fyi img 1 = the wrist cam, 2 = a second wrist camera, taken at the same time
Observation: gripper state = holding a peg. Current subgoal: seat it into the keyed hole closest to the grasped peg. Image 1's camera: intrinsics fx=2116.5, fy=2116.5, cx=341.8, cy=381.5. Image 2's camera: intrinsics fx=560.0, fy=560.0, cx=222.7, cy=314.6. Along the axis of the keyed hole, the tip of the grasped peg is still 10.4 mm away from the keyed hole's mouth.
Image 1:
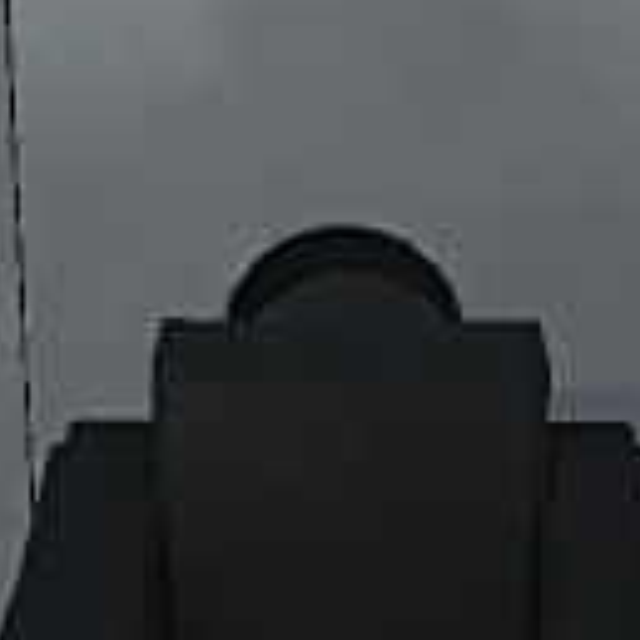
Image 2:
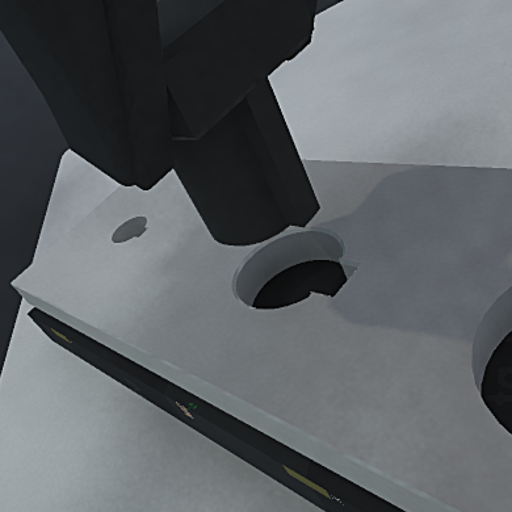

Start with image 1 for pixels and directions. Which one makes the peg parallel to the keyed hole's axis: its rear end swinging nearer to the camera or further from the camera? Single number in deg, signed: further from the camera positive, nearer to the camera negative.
-0.1

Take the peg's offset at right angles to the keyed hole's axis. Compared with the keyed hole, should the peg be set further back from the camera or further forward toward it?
Further back

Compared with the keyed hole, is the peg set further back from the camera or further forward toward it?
Further forward

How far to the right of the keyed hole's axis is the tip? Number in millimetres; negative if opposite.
0.6
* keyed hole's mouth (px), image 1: [343, 344]
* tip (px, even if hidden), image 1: [350, 376]
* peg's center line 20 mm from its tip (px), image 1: [350, 475]
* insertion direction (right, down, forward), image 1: [0.00, -0.34, 0.94]
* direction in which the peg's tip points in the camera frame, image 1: [0.01, -0.34, 0.94]
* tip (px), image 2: [261, 215]
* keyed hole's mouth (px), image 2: [286, 265]
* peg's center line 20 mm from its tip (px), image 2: [207, 105]
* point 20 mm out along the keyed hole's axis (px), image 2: [239, 169]
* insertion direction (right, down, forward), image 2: [0.43, 0.68, 0.60]
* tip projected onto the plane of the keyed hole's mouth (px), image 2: [284, 262]
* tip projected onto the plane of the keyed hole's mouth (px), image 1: [351, 333]

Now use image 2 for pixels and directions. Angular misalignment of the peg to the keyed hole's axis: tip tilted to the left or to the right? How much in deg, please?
left, 0.1 degrees
